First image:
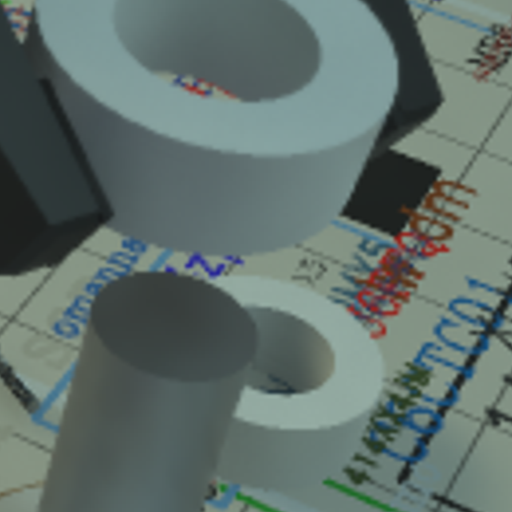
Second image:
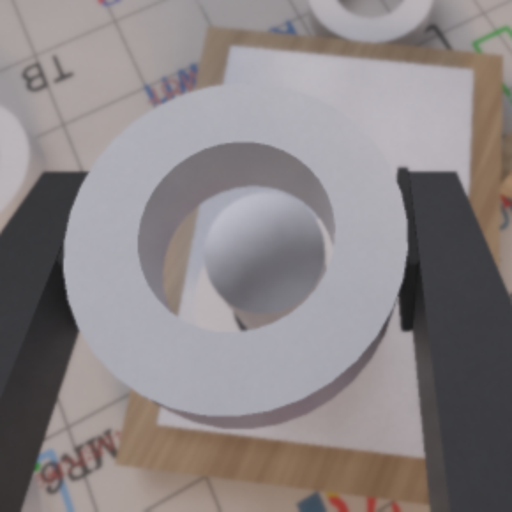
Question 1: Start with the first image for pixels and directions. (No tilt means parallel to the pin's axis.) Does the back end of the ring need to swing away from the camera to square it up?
Yes
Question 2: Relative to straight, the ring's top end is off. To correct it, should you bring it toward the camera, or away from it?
away
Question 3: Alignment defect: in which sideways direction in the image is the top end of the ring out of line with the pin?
Right
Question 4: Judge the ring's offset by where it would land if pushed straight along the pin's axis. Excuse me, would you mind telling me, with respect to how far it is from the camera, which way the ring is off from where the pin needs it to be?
Too far from the camera
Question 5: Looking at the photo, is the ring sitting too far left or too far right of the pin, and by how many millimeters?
Too far left, 5.9 mm
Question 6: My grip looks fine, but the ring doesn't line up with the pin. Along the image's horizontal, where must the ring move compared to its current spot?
To the right of it.
